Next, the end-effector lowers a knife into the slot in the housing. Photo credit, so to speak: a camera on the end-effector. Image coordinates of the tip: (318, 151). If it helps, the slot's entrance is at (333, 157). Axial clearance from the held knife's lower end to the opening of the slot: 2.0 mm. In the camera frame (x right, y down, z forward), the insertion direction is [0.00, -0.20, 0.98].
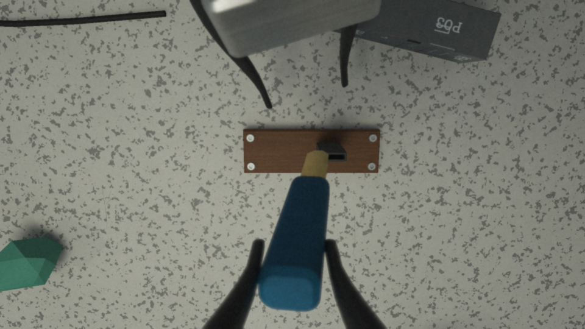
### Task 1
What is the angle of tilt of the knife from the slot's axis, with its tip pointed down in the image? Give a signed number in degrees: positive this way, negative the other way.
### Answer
-7

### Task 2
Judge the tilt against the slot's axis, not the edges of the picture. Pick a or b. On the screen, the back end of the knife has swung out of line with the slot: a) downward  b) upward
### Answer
a

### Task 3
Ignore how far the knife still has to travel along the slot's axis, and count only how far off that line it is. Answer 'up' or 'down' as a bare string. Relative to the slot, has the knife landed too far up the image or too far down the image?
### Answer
up

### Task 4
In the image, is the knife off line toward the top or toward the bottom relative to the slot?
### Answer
Toward the top

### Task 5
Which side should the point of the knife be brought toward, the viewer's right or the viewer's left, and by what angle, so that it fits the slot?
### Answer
The viewer's left, 7°
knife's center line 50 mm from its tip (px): (312, 181)
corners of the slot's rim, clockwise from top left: (322, 154), (344, 154), (344, 159), (322, 159)
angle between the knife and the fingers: 10°
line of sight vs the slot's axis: 13°
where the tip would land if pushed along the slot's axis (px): (318, 150)
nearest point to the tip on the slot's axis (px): (333, 157)
